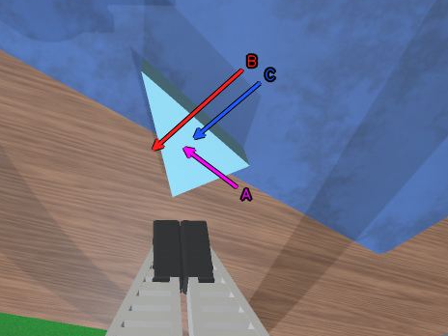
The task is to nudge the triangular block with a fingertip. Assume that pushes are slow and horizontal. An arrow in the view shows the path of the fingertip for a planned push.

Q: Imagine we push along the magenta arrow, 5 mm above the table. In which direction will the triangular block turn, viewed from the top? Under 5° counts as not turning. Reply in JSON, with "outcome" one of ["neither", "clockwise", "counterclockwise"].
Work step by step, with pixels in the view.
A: The push goes from (236, 186) to (185, 148).
In the view, it goes mostly left.
The center of mass is at (189, 141). Projected to the push's height, it's at (188, 136).
The push's line passes below the center of mass.
Pushing left, below the center of mass, turns it clockwise.
Answer: {"outcome": "clockwise"}
